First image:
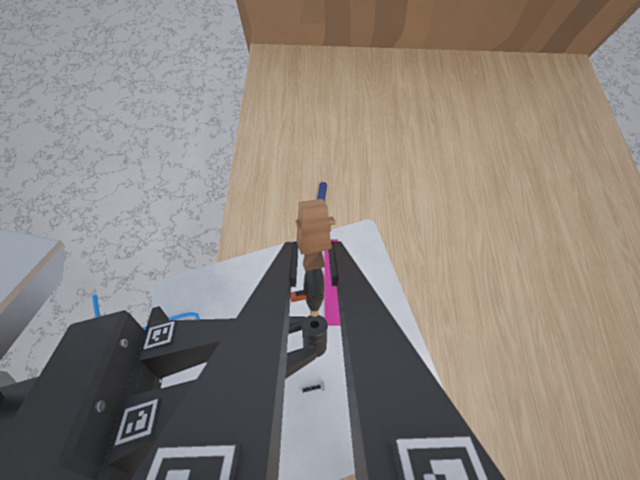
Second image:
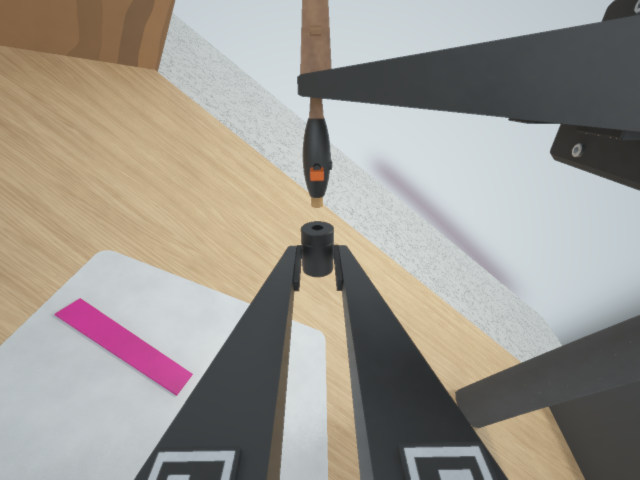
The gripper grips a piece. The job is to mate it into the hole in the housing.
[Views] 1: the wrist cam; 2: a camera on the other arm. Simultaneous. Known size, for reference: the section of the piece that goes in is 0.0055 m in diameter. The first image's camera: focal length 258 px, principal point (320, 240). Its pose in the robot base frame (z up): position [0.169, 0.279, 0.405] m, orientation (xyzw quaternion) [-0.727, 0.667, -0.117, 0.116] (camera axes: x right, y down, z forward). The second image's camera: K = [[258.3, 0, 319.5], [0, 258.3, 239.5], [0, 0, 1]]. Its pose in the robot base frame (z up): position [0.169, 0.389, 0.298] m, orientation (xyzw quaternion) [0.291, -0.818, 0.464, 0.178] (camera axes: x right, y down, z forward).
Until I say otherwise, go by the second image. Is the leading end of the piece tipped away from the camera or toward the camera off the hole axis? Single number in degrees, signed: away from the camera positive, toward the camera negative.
0
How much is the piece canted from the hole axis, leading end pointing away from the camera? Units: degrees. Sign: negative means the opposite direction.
0
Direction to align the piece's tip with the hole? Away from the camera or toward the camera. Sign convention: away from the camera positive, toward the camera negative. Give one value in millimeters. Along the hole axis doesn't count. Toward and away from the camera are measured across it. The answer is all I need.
0.0
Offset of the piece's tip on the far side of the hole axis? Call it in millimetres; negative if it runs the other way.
0.0
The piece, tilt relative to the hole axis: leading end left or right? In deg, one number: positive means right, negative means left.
0
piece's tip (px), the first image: (314, 312)
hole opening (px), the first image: (314, 324)
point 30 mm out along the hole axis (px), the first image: (314, 290)
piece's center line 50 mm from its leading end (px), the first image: (313, 244)
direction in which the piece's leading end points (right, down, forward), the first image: [0.00, 0.81, 0.58]
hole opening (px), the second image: (317, 227)
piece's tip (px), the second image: (317, 205)
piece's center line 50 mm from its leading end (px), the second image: (315, 78)
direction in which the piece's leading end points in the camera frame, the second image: [0.00, 0.88, 0.47]
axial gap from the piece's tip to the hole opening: 11.1 mm
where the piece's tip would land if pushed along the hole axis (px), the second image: (317, 227)
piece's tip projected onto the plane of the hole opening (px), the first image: (314, 324)
